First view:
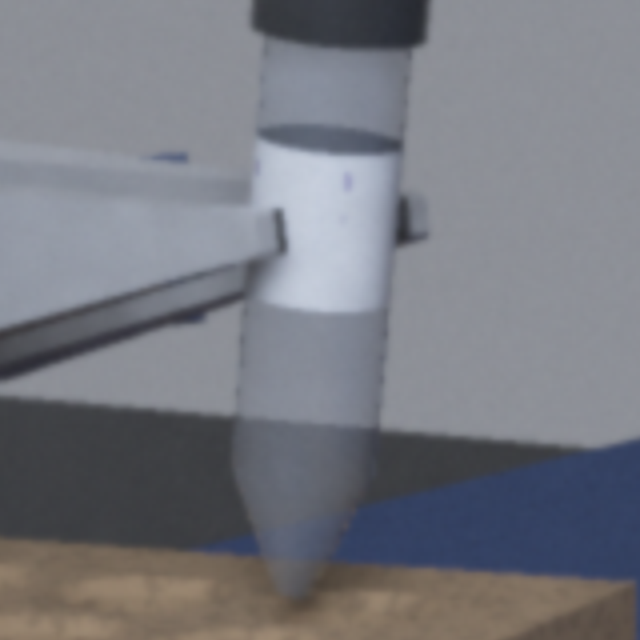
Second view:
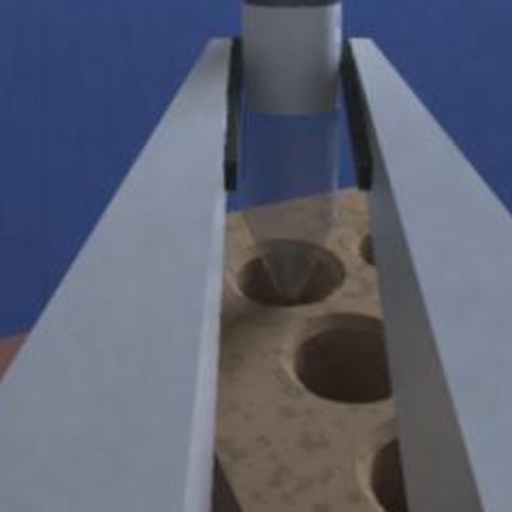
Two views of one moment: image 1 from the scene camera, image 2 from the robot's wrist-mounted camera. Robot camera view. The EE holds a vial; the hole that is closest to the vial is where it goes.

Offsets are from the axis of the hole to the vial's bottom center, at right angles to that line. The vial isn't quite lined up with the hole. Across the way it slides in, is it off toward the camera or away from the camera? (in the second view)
toward
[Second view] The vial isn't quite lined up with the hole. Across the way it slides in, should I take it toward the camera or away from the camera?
away
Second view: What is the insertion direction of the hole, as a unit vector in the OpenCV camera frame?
[0.00, 0.94, 0.33]
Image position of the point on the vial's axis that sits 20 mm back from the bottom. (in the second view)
(290, 176)
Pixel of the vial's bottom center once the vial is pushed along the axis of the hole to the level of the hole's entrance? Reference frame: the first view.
(293, 600)
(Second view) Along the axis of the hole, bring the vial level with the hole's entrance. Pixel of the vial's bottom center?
(289, 296)
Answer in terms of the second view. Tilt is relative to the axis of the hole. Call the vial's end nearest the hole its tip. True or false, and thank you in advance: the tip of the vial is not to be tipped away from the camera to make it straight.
False
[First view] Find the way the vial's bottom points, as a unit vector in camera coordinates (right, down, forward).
[-0.09, 0.94, 0.33]
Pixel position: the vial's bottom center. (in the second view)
(289, 292)
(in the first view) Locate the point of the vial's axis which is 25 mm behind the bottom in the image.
(312, 360)
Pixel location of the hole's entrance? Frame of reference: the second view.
(286, 270)
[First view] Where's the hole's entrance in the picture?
(344, 608)
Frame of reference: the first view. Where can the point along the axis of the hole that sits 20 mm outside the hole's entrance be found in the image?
(341, 417)
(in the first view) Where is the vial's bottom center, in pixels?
(293, 592)
